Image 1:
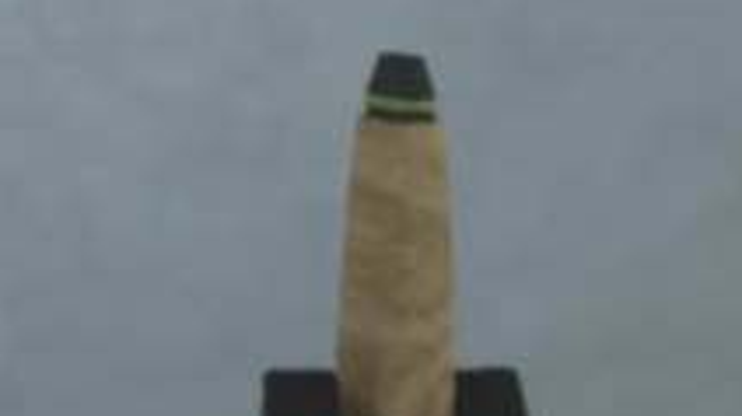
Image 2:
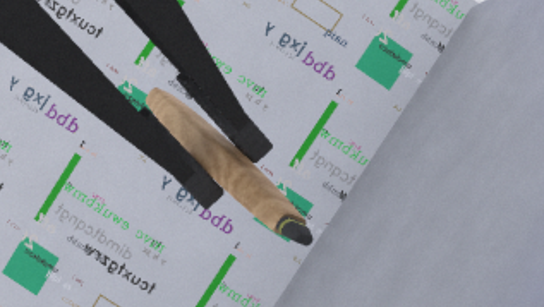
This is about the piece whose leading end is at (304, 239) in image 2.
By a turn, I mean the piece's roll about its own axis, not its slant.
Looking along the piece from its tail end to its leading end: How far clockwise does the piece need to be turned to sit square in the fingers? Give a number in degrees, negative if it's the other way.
-18
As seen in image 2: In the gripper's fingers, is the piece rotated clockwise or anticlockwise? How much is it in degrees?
18 deg anticlockwise
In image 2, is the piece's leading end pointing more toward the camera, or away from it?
toward
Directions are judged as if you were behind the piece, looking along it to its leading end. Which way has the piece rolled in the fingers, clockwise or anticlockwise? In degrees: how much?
18 deg clockwise
